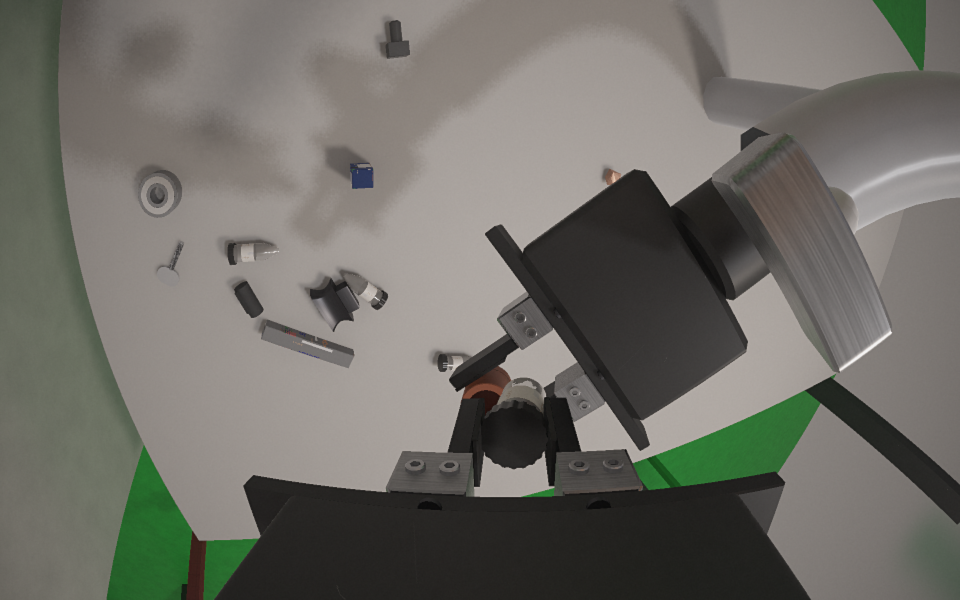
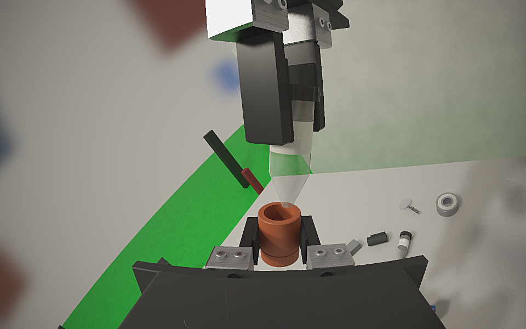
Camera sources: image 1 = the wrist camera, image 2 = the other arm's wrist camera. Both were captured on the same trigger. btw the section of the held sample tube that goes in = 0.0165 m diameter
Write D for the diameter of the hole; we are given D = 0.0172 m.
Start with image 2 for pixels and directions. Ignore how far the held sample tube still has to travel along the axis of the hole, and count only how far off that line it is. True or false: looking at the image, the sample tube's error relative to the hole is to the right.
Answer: True
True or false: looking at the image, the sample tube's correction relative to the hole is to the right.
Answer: False
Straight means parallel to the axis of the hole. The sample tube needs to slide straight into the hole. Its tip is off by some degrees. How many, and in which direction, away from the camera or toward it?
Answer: 6 degrees, toward the camera.
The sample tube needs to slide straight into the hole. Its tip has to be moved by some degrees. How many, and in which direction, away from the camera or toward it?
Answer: 6 degrees, away from the camera.
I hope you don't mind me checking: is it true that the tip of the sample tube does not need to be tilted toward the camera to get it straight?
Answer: Yes
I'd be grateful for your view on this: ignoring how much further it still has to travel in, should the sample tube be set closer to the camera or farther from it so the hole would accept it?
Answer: farther
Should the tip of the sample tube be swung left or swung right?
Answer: It should be swung right.
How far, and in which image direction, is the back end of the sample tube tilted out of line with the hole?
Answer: 4° to the right
